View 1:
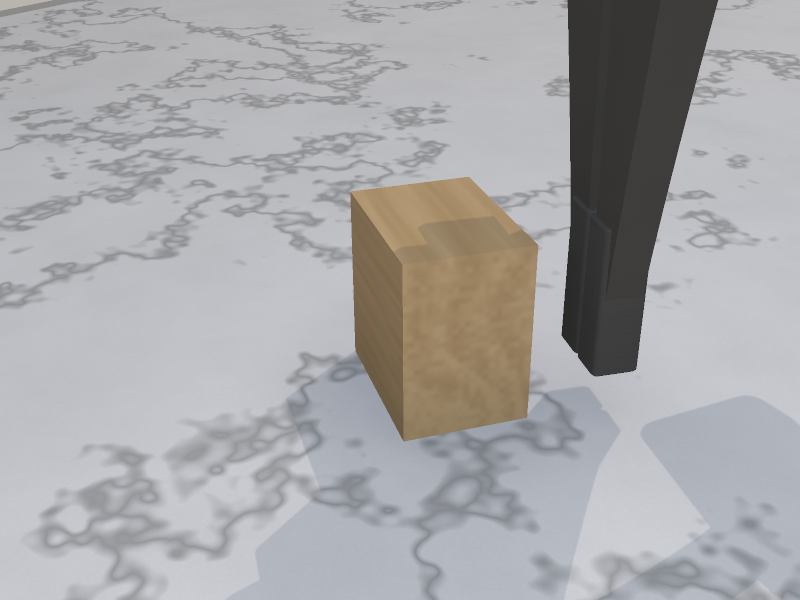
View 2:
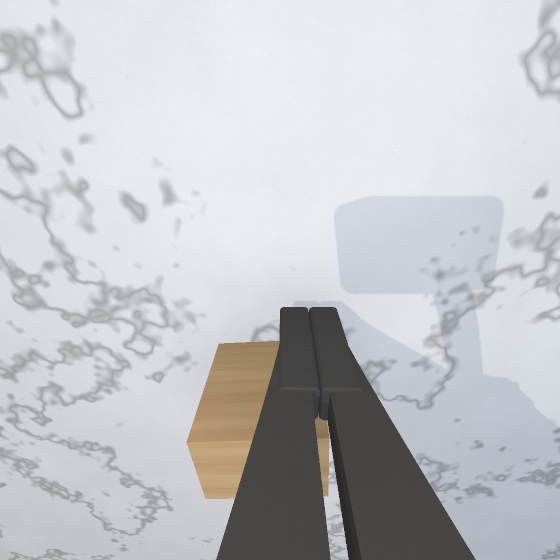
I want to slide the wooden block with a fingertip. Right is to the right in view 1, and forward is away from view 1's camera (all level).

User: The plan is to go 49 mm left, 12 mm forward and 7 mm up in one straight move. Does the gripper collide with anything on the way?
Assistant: Yes.
